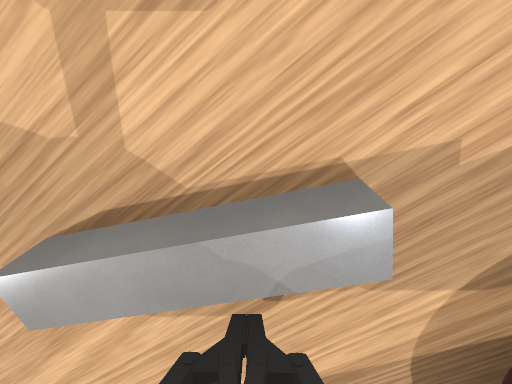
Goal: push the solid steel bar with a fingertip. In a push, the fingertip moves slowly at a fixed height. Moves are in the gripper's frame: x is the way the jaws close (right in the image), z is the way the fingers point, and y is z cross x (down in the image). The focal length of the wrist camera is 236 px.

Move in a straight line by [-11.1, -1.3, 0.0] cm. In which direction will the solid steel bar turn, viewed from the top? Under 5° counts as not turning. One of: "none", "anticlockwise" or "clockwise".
none

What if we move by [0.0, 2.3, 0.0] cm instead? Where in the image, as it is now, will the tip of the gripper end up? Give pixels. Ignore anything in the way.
[249, 352]
